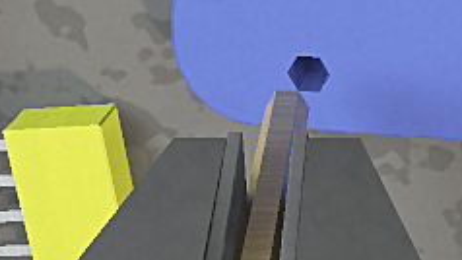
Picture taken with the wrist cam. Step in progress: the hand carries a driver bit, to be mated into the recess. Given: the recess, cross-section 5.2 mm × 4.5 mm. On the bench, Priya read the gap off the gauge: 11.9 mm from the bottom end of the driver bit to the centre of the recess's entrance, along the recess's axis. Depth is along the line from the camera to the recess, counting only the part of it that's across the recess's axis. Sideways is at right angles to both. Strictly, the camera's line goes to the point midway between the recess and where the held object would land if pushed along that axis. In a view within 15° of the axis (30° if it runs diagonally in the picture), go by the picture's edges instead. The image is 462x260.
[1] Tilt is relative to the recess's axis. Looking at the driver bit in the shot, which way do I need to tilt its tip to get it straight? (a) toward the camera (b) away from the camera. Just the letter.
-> a
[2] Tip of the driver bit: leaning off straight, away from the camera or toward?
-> Away
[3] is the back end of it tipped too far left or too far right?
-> right
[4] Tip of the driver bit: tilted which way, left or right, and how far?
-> 7° to the left
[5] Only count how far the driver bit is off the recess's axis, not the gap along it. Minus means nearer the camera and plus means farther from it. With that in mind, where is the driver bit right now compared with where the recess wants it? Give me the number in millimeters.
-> -1 mm
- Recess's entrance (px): (308, 74)
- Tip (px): (287, 106)
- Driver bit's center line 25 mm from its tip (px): (265, 229)
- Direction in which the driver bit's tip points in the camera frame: [-0.02, -0.29, 0.96]
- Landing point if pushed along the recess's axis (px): (309, 62)
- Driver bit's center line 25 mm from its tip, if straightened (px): (227, 229)
